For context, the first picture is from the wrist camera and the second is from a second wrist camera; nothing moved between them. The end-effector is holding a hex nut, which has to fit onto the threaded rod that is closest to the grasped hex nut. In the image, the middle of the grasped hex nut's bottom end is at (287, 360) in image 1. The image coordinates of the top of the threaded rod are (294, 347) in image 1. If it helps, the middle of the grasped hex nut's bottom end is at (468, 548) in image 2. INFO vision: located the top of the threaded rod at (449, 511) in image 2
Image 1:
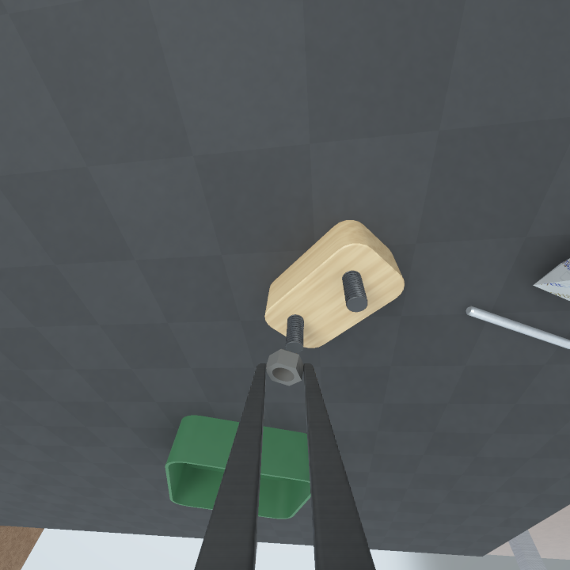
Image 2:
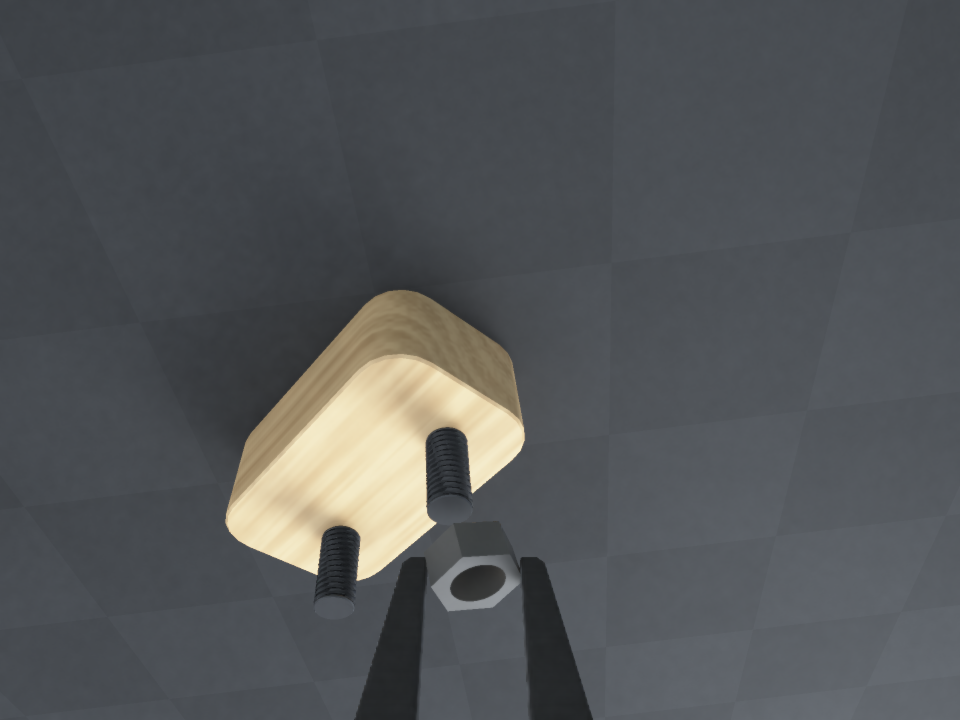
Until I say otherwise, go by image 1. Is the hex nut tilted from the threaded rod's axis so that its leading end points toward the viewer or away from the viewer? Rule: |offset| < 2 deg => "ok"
ok
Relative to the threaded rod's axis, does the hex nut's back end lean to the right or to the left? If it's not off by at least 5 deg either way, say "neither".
left
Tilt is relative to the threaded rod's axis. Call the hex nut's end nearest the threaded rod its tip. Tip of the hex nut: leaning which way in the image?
Right
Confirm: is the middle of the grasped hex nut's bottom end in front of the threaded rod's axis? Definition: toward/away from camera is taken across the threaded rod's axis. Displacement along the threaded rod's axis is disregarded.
yes
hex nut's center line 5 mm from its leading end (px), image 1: (284, 370)
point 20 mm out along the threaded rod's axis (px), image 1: (292, 390)
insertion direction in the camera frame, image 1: [0.06, -0.62, 0.78]
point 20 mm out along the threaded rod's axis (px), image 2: (455, 618)
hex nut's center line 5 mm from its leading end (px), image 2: (475, 573)
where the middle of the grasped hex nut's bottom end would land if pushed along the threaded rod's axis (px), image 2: (465, 513)
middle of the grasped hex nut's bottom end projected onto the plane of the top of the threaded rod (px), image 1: (288, 346)
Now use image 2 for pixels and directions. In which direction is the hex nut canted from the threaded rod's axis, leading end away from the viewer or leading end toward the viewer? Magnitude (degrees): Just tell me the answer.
away, 1 deg
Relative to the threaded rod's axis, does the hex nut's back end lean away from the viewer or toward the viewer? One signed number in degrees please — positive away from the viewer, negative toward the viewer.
-1
